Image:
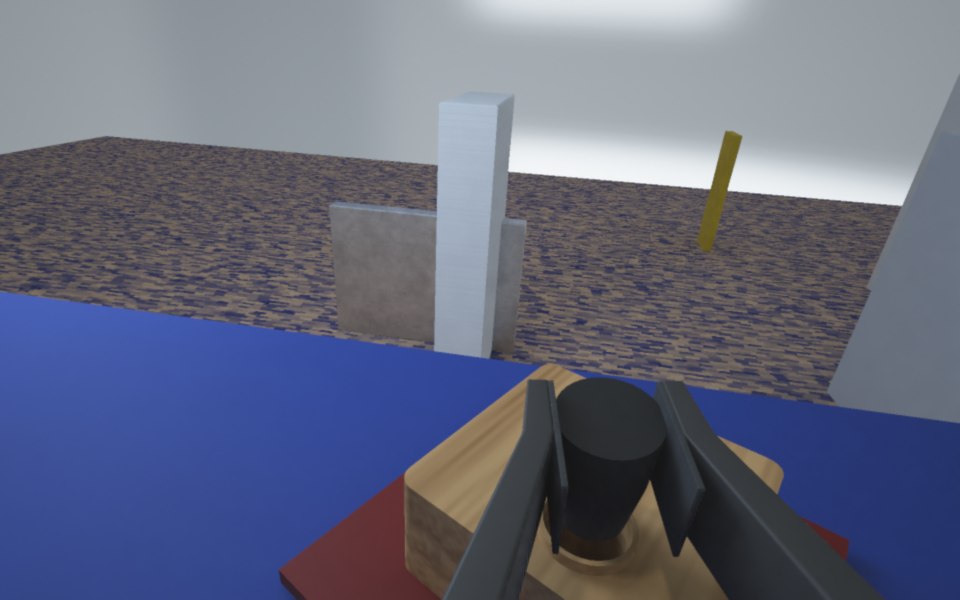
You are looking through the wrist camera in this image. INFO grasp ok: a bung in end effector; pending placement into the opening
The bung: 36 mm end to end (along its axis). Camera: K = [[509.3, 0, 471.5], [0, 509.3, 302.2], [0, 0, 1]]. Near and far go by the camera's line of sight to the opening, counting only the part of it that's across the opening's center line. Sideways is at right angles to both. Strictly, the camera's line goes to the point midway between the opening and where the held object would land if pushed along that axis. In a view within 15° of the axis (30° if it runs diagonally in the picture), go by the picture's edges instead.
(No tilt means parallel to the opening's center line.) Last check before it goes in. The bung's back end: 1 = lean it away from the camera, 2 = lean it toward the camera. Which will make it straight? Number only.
1
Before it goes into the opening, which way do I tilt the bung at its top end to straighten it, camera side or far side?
Far side
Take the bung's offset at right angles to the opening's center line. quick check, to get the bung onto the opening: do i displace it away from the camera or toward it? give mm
toward the camera, 1 mm
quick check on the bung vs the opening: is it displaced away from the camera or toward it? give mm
away from the camera, 1 mm
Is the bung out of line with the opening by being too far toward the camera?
No
